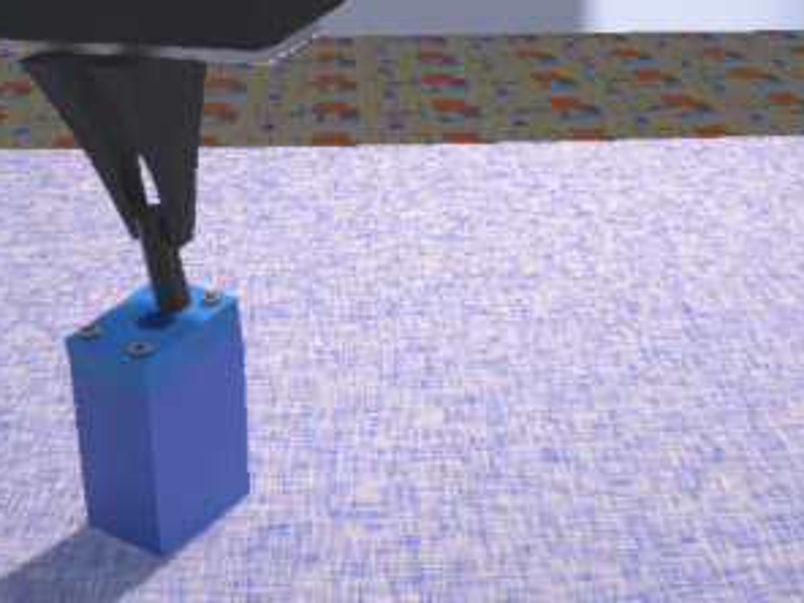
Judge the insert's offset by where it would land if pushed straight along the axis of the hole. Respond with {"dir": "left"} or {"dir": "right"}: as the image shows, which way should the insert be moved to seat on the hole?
{"dir": "left"}

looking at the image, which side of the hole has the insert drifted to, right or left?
right

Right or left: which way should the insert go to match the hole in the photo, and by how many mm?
Left, 6.1 mm

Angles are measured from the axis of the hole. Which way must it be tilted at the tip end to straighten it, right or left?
left

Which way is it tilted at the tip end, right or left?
right

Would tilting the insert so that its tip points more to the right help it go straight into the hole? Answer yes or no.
no
